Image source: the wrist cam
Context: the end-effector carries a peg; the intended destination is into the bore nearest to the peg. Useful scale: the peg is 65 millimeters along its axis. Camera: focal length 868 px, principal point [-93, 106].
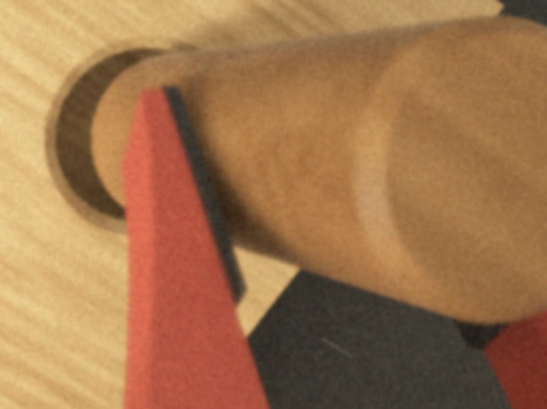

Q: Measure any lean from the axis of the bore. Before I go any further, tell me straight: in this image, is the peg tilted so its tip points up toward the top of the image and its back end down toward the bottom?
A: No

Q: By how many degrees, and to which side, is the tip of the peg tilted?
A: 7° to the left

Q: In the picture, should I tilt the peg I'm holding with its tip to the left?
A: No

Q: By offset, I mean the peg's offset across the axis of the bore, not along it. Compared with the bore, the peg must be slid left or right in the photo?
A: Left

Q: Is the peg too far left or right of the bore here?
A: right
